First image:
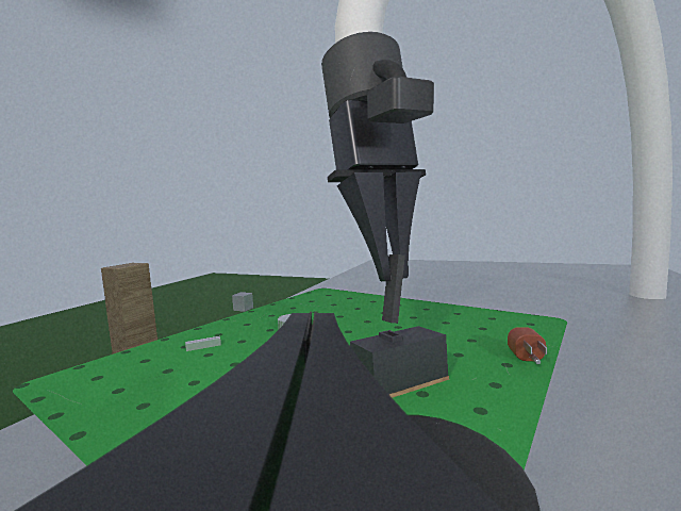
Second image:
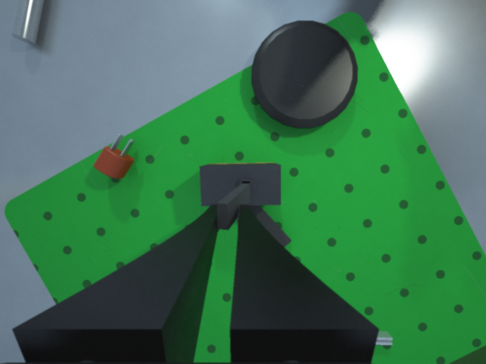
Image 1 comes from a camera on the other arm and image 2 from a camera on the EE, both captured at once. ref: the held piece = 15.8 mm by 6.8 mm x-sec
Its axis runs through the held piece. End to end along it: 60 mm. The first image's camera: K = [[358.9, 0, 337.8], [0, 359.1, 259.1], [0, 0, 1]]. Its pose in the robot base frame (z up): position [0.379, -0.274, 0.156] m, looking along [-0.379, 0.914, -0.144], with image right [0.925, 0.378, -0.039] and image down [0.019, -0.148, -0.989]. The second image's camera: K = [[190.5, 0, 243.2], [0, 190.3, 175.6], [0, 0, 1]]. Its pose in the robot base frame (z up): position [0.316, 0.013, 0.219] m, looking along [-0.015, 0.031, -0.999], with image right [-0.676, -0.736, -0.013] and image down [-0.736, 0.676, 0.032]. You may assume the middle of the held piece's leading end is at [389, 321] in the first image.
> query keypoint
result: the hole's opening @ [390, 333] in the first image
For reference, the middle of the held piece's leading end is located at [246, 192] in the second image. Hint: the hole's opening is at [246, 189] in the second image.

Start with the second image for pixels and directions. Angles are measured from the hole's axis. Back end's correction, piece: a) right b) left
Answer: a

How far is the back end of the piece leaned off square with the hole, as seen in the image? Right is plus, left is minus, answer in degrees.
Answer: -13°

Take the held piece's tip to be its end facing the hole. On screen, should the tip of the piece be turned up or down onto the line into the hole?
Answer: down

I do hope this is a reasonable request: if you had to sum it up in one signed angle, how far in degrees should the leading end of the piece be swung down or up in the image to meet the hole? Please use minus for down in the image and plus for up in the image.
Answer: -2°

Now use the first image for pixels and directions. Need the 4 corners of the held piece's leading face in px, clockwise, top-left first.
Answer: [381, 320], [388, 320], [398, 323], [391, 323]

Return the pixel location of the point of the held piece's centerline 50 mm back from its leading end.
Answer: [395, 265]

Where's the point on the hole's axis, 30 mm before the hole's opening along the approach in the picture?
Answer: [388, 300]

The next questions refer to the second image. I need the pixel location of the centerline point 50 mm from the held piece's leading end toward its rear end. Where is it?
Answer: [228, 210]

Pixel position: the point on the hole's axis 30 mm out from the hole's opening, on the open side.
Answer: [246, 197]

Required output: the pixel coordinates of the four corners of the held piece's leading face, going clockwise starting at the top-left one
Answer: [242, 183], [249, 183], [249, 201], [242, 200]

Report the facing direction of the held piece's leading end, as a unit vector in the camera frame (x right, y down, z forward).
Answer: [0.24, -0.15, 0.96]

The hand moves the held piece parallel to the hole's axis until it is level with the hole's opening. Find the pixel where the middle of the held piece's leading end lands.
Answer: [246, 190]

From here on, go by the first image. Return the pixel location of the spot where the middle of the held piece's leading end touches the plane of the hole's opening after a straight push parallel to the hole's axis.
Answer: [390, 333]

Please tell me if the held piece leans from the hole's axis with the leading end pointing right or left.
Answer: left

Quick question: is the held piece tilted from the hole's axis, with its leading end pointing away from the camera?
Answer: no

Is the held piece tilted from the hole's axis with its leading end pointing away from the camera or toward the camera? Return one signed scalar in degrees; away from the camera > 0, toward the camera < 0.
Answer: -9
